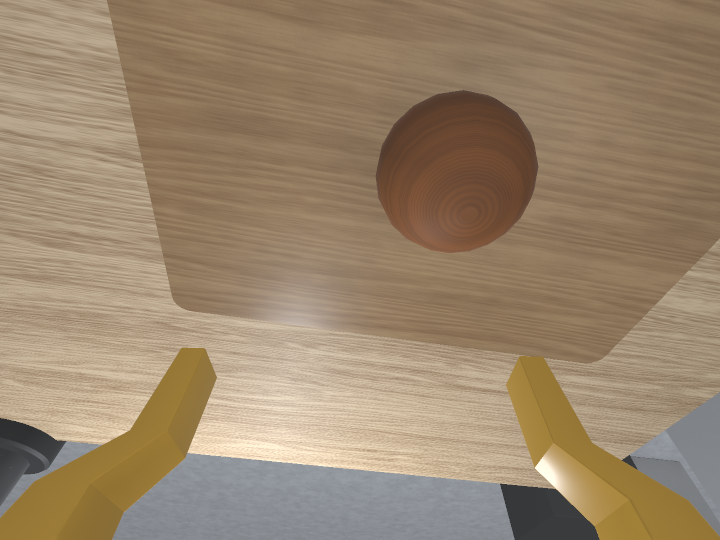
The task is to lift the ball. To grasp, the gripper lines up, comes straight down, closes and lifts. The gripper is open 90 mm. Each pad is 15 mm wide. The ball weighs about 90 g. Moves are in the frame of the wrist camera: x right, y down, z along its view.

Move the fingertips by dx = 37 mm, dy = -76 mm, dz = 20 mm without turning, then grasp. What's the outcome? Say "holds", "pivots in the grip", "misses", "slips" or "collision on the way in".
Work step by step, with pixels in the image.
Open fingertips: (339, 136) and (592, 141)
Their height above the table: 50 mm
Way in: clear.
The fingers overlap it by 12 mm from their tips.
They meet a corner or a slope.
That's too steep for friction to hold.
Answer: slips
